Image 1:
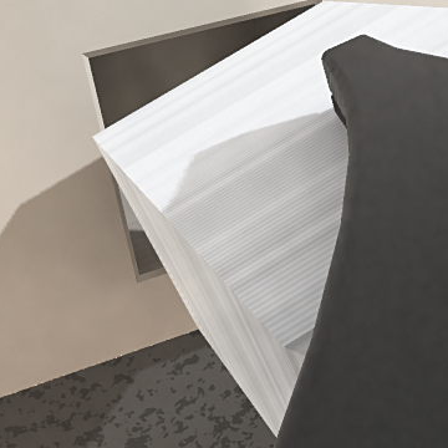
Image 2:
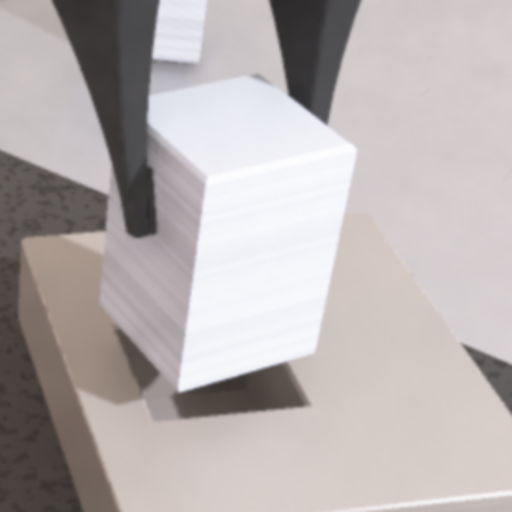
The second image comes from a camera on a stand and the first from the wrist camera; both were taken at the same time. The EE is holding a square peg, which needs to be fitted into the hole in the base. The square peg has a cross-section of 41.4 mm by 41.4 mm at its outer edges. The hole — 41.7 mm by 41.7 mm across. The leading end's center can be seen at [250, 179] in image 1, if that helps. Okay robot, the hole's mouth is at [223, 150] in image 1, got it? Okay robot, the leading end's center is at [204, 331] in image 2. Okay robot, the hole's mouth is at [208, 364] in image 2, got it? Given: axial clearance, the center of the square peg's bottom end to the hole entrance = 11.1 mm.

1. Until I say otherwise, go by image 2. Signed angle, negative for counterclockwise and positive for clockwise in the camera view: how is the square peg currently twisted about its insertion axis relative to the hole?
-15.1°
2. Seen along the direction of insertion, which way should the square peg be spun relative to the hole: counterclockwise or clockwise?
It should be spun clockwise.
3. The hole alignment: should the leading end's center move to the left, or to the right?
Right
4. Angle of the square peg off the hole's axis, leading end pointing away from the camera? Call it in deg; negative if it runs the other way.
0.5
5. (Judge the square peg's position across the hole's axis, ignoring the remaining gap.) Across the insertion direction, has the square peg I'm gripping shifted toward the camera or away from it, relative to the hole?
It has shifted toward the camera.
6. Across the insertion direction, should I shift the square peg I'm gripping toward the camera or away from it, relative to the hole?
I should shift it away from the camera.
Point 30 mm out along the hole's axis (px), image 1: [304, 202]
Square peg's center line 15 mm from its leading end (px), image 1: [293, 208]
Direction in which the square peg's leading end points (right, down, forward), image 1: [-0.33, -0.47, 0.82]
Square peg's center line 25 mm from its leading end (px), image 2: [216, 252]
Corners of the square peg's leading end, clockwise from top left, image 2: [105, 309], [227, 277], [307, 354], [179, 391]
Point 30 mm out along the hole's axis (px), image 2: [222, 270]
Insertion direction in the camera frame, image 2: [-0.04, 0.76, 0.65]
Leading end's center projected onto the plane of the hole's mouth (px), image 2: [199, 365]
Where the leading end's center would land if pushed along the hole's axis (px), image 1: [225, 162]
